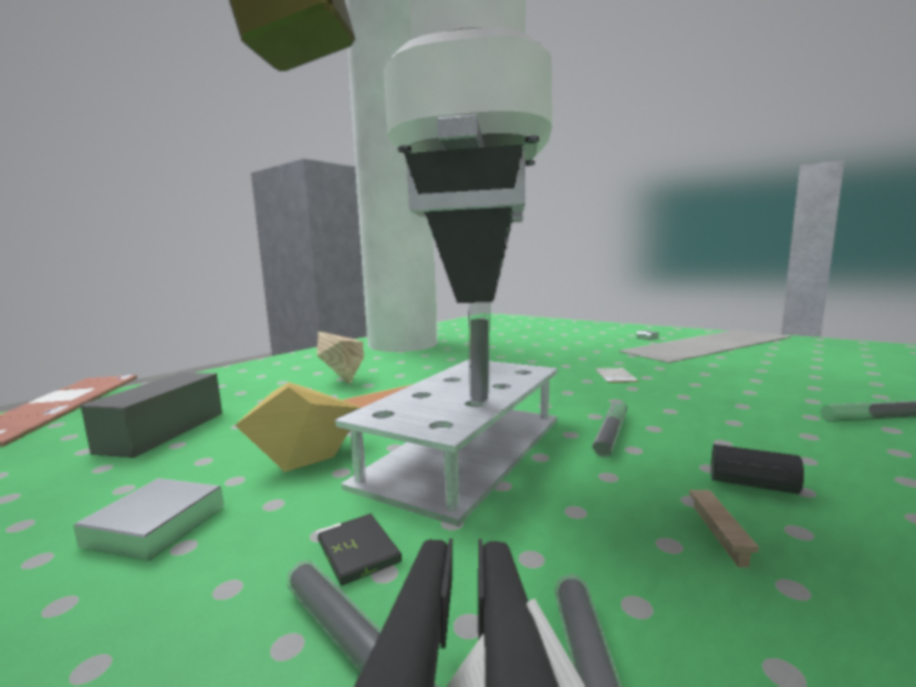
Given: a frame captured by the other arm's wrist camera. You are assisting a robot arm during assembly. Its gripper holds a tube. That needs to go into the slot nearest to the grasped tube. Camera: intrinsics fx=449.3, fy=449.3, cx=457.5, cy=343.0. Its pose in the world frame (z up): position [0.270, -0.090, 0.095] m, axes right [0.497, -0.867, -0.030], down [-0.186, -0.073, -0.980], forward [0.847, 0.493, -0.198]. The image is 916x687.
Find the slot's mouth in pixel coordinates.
(475, 403)
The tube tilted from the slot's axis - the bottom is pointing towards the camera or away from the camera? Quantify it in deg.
Away, 5°
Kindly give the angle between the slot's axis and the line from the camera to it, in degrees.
71°
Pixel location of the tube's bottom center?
(479, 400)
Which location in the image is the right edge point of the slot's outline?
(486, 403)
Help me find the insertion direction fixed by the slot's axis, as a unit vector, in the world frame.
[0.00, 0.00, -1.00]
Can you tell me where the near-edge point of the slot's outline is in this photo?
(475, 407)
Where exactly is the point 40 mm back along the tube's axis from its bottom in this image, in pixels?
(479, 308)
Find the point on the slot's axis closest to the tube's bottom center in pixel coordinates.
(475, 398)
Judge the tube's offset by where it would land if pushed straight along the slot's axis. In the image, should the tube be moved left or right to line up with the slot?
Left
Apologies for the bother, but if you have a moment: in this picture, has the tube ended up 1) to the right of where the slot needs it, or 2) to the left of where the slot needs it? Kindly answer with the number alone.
1
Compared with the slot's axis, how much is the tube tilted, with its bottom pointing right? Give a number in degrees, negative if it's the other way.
-1
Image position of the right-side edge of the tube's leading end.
(488, 400)
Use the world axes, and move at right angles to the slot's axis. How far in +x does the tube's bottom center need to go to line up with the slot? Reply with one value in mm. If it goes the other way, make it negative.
1.2
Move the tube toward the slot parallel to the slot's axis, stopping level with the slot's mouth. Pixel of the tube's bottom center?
(479, 405)
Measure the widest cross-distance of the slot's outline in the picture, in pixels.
22 px
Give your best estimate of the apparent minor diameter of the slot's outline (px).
7 px
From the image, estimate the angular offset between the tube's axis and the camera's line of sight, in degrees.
66°
